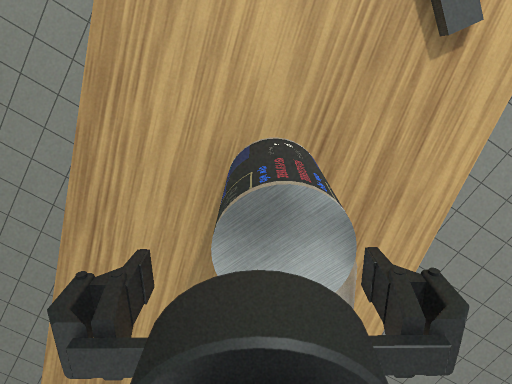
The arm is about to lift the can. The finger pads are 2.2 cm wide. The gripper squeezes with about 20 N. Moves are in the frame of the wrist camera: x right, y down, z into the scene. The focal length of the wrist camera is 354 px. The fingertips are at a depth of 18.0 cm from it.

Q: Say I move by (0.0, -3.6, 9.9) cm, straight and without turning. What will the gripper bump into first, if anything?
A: The can

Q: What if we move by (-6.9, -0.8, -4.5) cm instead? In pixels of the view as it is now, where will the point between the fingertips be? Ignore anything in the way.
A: (76, 270)

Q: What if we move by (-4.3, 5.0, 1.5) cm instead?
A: (179, 352)

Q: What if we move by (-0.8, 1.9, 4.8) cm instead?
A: (245, 280)

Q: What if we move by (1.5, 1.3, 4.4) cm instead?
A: (280, 273)

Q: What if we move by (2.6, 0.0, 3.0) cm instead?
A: (301, 256)

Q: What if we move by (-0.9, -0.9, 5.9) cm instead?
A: (244, 235)

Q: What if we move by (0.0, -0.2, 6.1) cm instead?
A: (257, 245)

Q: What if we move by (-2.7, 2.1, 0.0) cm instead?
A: (204, 308)
